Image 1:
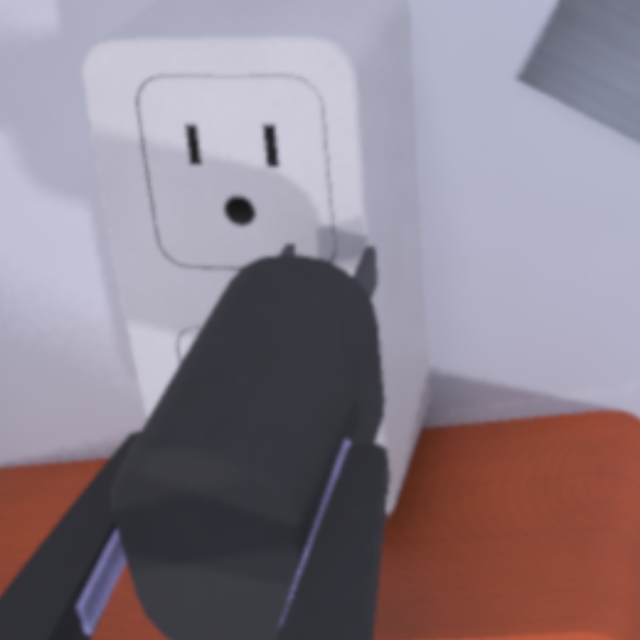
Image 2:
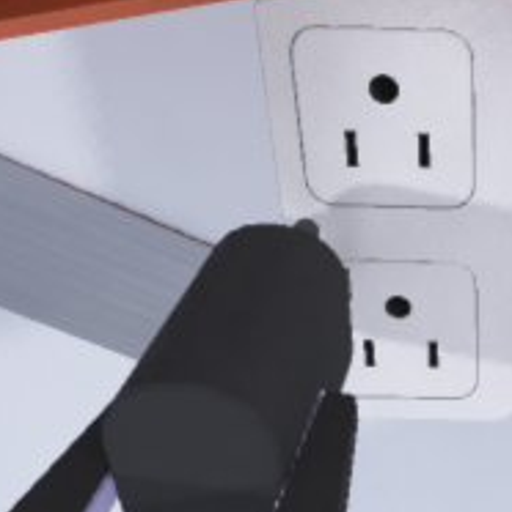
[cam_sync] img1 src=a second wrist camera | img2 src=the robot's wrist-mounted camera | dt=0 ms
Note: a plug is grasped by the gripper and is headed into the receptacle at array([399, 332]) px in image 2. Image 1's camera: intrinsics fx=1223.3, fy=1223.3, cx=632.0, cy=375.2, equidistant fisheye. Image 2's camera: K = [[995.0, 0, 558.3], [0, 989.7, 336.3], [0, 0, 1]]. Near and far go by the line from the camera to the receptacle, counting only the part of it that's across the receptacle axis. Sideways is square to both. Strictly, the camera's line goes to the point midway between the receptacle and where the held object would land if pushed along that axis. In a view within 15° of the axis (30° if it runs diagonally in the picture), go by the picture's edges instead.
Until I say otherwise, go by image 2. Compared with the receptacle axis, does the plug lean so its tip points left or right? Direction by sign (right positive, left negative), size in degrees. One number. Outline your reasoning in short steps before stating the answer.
Tip at x=310, y=256
50 mm back along its center line: x=228, y=425
If it were straight, that would be at x=240, y=426
The difference has a component of 12.0 px left
At about 7.28 px/mm, that's 12.0 / 7.28 = 1.6 mm
Its rear end leans asin(1.6 / 50) = 2° that way, so its tip points right
Final answer: +2
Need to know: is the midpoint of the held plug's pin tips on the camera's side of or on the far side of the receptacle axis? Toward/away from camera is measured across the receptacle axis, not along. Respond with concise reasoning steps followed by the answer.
Image 2: tip at x=310, y=256, receptacle at x=399, y=332
Image 1: tip at x=335, y=291, receptacle at x=235, y=176
Let g be the gap along the axis, d the offset away from image 2's camera, and s the offset to the right in image 2
s ≈ -20.2 mm
In image 2 it looks -10.1 mm out along the axis: 0.56 g + 0.82 d + 0.07 s = -10.1
In image 1 it looks 3.9 mm out along the axis: 0.53 g - 0.78 d + 0.34 s = 3.9
Solving: g = 2.4 mm, d = -12.2 mm
Final answer: camera's side
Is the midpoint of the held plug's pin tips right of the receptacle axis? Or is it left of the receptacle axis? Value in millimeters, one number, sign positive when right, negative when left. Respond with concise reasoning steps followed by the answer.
Tip at x=310, y=256, receptacle at x=399, y=332
Gap along the axis ≈ 2.4 mm
Pushed straight in, it lands at x=313, y=250
Its miss has a component of 107.3 px left
Scale that way ≈ 5.32 px/mm
Offset = 107.3 / 5.32 = 20.2 mm
Final answer: -20.2
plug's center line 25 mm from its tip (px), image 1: x=293, y=381
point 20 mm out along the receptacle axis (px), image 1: x=187, y=235
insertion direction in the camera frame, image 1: [0.06, -0.55, 0.83]
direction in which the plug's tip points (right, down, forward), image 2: [0.03, -0.55, 0.83]
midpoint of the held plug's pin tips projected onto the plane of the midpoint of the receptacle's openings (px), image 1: x=339, y=283
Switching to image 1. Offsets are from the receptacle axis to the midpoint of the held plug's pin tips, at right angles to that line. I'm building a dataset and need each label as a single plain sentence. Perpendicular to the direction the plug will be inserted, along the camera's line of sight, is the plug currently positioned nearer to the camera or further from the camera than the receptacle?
It is positioned further from the camera.
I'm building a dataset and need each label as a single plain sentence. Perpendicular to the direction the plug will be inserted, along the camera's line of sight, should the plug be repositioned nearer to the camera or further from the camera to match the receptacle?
It should be repositioned nearer to the camera.
